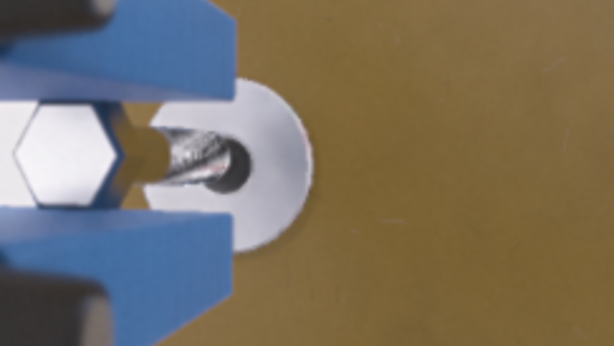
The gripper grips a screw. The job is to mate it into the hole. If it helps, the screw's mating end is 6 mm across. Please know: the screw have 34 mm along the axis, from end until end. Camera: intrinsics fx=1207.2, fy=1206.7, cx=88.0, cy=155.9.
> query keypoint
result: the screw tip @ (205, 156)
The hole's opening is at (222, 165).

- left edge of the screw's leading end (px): (180, 157)
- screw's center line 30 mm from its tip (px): (83, 155)
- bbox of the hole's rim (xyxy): [195, 137, 250, 194]
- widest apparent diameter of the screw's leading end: 53 px
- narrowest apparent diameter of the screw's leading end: 49 px
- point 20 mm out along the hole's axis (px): (173, 166)
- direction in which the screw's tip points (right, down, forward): [0.44, 0.01, 0.90]
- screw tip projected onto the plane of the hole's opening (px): (239, 157)
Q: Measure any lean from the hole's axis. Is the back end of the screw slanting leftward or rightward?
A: It slants leftward.
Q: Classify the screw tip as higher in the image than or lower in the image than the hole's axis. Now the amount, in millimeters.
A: higher, 1.0 mm
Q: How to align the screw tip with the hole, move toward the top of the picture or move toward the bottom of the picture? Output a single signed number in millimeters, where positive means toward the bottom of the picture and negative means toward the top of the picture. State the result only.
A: 1.0
